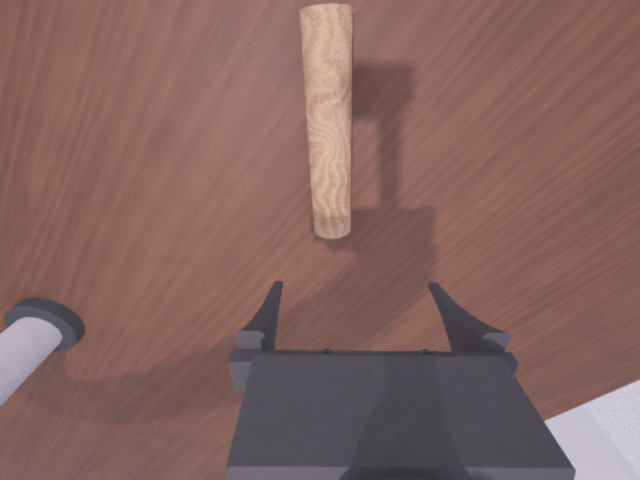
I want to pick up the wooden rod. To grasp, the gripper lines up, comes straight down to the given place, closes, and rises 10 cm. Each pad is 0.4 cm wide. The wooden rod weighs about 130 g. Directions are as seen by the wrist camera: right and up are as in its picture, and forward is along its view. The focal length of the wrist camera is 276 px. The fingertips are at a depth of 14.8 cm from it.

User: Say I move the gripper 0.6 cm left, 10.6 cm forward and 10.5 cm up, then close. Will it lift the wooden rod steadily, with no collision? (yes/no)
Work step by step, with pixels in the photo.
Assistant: Open fingertips: (291, 150) and (376, 151)
Their height above the table: 2.3 cm
Way in: clear.
The fingers overlap it by 1.6 cm from their tips.
Width at the pads: 3.8 cm
Once gripped, the pads press on it about 15° from head-on.
Weight: about 130 g
Center of mass: (329, 140), 0.9 cm horizontally from the middle of where it's gripped
The pads can hold that.
Answer: yes
